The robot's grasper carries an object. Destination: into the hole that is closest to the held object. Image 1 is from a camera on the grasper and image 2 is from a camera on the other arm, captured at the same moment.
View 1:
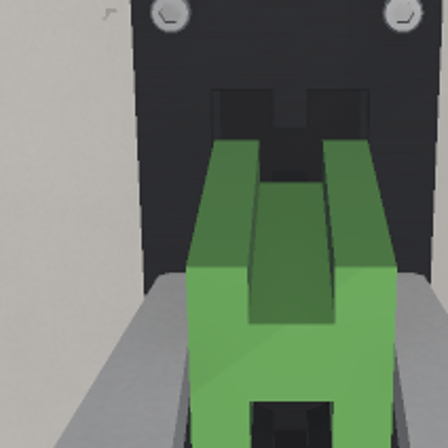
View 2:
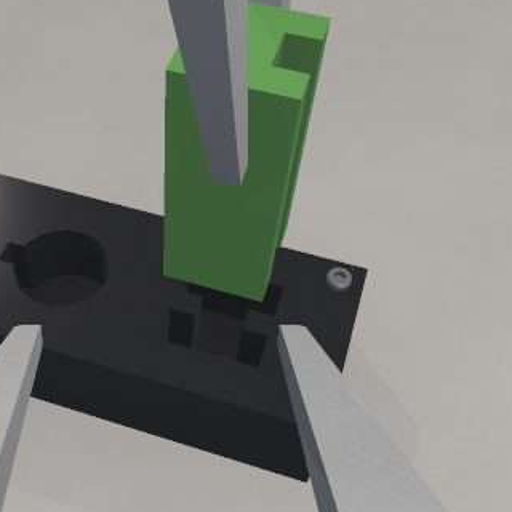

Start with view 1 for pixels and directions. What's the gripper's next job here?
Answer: It's lined up and straight, so push it straight in.
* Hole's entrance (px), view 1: (290, 166)
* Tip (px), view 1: (290, 212)
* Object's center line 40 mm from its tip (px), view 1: (291, 339)
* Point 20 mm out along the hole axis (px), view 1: (289, 209)
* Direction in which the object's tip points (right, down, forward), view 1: [0.00, -0.37, 0.93]
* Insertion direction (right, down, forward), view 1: [0.00, -0.37, 0.93]
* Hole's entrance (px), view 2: (221, 311)
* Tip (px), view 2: (226, 250)
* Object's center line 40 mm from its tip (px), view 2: (246, 76)
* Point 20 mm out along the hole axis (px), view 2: (229, 250)
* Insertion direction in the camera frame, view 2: [0.00, 0.55, 0.83]
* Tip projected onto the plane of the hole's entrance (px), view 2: (219, 311)
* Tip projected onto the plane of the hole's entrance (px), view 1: (290, 170)
